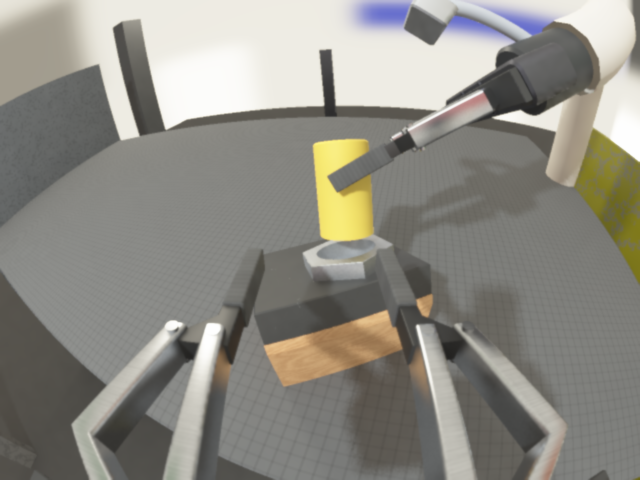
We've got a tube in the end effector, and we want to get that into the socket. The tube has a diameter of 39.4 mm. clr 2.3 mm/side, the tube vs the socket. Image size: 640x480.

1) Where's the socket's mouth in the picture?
x=345, y=248
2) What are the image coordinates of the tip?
x=347, y=233
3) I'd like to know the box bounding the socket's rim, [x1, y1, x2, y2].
[316, 239, 375, 259]
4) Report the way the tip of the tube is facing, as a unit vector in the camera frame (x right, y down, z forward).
[0.08, 0.96, 0.27]
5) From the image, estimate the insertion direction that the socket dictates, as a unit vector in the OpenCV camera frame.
[0.19, 0.95, 0.25]
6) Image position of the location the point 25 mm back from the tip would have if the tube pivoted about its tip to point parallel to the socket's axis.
x=341, y=200
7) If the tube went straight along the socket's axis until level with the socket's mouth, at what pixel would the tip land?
x=349, y=245
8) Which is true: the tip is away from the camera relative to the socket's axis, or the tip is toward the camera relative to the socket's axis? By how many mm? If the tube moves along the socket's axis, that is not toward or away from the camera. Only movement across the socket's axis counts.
Can't tell exactly from this view: somewhere between 3.0 mm away and 14.0 mm away. A closer look or another angle would help.
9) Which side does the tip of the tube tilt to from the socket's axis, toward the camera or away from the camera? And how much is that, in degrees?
0 degrees
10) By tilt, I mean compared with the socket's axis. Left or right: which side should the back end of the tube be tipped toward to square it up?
Left
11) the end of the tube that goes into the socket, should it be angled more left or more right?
right
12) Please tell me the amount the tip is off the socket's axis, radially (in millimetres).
6.8
